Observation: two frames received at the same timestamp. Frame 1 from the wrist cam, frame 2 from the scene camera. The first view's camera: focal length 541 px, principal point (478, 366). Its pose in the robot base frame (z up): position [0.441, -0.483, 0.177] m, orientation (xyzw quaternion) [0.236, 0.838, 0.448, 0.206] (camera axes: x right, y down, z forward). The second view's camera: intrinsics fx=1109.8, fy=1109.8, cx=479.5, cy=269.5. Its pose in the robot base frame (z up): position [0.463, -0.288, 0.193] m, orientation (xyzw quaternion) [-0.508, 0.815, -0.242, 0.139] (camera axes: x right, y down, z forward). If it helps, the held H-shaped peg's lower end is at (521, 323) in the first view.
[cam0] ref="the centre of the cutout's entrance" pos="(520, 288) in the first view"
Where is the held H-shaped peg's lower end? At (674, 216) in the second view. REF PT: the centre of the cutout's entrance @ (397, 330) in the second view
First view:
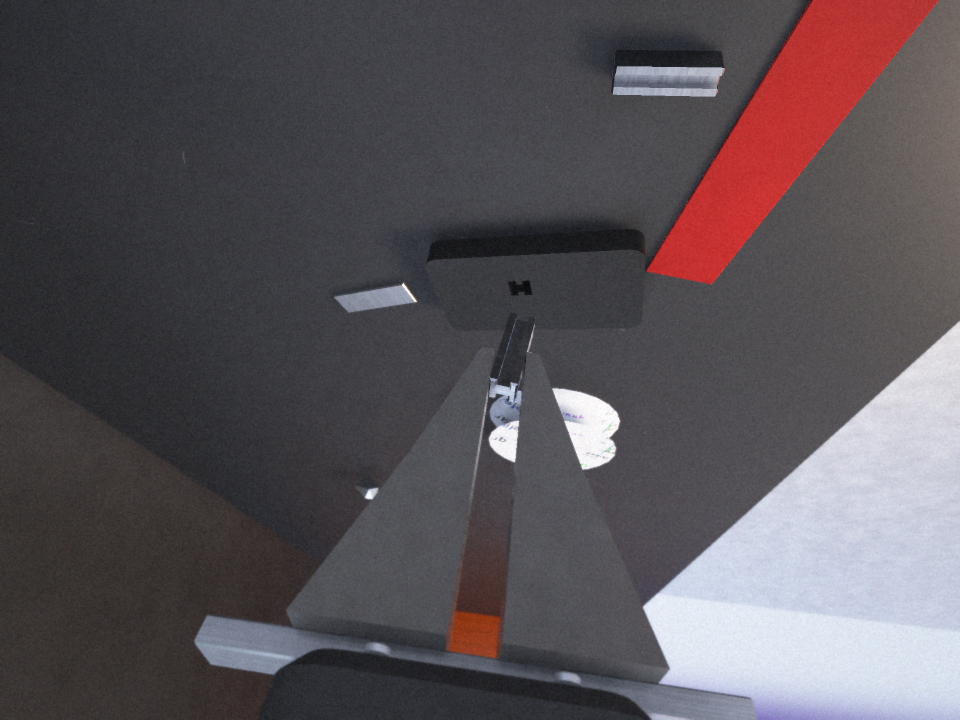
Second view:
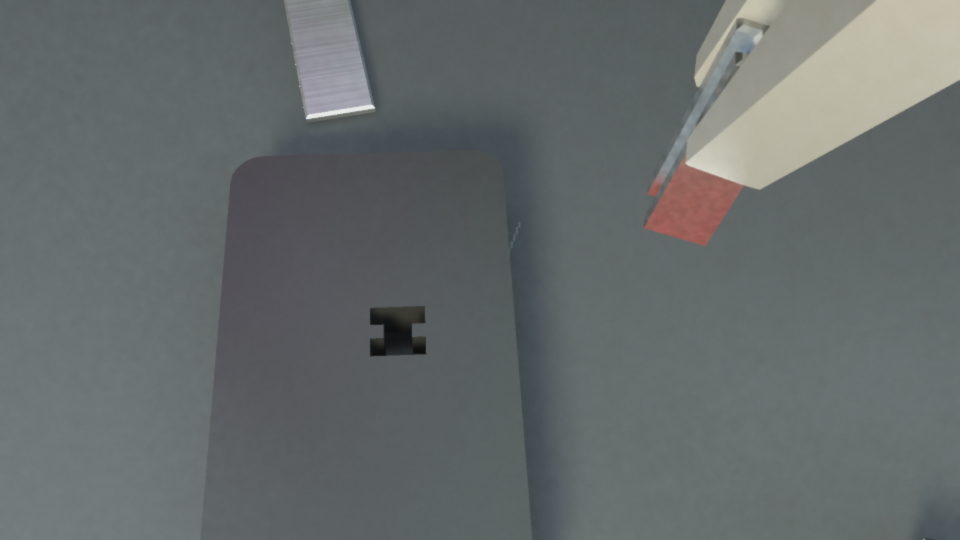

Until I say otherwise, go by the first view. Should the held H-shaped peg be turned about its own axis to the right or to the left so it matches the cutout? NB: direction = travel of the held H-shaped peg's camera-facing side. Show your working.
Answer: Across its tip, its midline runs from (511, 321) to (532, 326)
Matched to the cutout, that would run from (511, 323) to (532, 324)
So it's rolled about 13° to the right
Final answer: left
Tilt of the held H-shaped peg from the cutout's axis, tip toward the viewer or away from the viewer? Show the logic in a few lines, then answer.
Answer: Tip at (521, 323)
30 mm back along its center line: (503, 386)
If it were straight, that would be at (513, 398)
The difference has a component of 8.8 px toward the viewer
At about 1.49 px/mm, that's 8.8 / 1.49 = 5.9 mm
Its rear end leans asin(5.9 / 30) = 11° that way, so its tip points away from the viewer
Final answer: away
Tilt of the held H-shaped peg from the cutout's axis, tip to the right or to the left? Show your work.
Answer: Tip at (521, 323)
30 mm back along its center line: (503, 386)
If it were straight, that would be at (513, 398)
The difference has a component of 10.9 px to the left
At about 3.12 px/mm, that's 10.9 / 3.12 = 3.5 mm
Its rear end leans asin(3.5 / 30) = 7° that way, so its tip points to the right
Final answer: right
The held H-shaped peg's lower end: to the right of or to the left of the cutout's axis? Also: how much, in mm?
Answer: right, 2.4 mm
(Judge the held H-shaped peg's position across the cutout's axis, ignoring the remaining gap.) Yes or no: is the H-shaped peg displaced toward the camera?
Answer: Yes
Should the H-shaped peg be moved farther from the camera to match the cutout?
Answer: Yes
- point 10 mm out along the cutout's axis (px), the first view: (518, 305)
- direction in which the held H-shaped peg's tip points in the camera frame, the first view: [0.24, -0.71, 0.66]
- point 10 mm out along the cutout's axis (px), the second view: (395, 303)
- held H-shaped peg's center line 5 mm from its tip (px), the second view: (687, 193)
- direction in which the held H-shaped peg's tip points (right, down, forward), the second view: [-0.23, 0.59, 0.78]
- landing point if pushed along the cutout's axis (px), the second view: (627, 379)
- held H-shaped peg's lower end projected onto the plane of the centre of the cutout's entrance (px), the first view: (533, 220)
